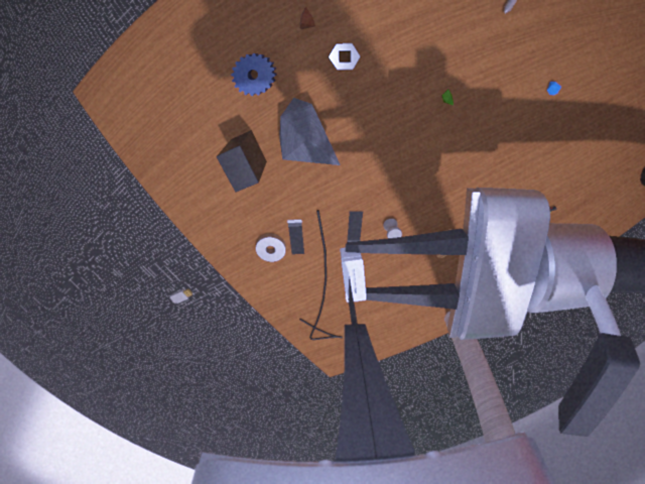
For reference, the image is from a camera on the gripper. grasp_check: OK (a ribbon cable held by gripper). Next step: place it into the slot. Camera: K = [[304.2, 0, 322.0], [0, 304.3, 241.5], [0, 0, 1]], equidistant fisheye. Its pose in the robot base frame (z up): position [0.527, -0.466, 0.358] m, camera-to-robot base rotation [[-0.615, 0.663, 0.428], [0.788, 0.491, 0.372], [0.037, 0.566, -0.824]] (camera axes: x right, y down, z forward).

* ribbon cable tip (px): (348, 285)
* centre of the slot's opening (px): (354, 281)
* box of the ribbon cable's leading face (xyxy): [347, 273, 349, 296]
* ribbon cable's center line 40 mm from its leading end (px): (353, 320)
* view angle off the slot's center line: 31 degrees
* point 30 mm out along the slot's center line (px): (359, 306)
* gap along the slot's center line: 0 mm
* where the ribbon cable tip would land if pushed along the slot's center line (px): (348, 285)

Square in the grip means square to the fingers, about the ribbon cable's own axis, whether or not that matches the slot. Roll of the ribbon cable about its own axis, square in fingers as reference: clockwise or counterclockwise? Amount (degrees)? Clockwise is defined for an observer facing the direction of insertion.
clockwise, 1 degree

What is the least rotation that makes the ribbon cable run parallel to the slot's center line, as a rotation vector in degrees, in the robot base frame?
[0, 0, 0]

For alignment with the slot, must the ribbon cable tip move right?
yes

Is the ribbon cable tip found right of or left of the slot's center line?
left

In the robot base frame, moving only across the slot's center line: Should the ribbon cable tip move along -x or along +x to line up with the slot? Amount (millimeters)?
-x, 5 mm

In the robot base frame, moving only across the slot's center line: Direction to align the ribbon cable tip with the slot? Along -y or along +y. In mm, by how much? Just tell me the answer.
+y, 1 mm

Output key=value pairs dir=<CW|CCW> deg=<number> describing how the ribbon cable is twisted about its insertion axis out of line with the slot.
dir=CW deg=8

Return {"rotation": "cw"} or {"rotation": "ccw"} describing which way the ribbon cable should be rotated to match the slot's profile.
{"rotation": "ccw"}

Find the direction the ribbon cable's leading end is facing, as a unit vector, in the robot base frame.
[0.14, 0.15, -0.98]
